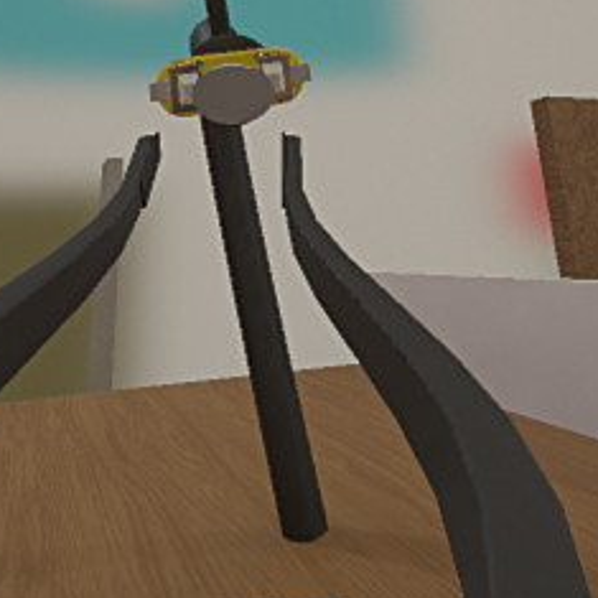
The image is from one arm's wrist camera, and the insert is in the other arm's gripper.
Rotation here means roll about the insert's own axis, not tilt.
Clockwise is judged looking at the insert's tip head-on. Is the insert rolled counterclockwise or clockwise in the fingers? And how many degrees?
6° clockwise
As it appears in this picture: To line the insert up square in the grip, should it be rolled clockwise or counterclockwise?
Counterclockwise
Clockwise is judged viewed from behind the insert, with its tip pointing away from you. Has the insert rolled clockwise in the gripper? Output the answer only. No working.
No
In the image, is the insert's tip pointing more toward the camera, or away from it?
Toward
